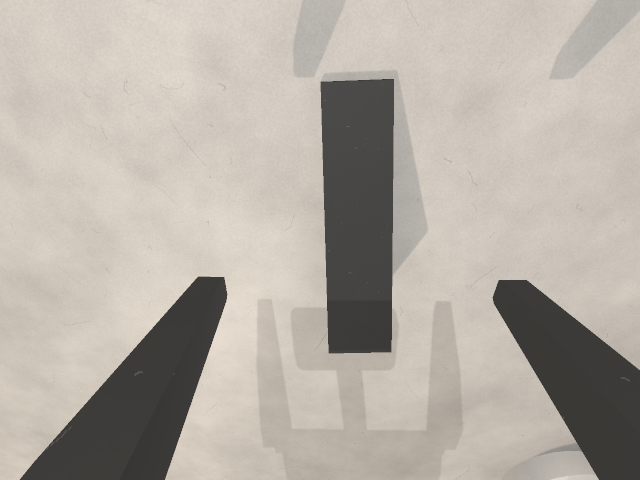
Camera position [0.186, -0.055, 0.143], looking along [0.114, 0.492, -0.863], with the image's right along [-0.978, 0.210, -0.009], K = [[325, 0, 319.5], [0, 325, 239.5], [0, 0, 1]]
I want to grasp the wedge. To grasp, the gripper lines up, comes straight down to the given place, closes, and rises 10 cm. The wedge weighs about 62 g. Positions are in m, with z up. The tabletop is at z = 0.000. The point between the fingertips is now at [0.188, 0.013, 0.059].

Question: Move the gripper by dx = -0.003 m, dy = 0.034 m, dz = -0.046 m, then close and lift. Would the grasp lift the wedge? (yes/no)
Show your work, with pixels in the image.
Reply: Open fingertips: [279, 279] and [455, 281]
Their height above the table: 0.013 m
Way in: clear.
The fingers overlap it by 0.024 m from their tips.
Width at the pads: 0.029 m
Once gripped, the pads press on it about 5° from head-on.
Weight: about 62 g
Center of mass: [356, 249], 0.019 m horizontally from the middle of where it's gripped
The pads can hold that.
Answer: yes
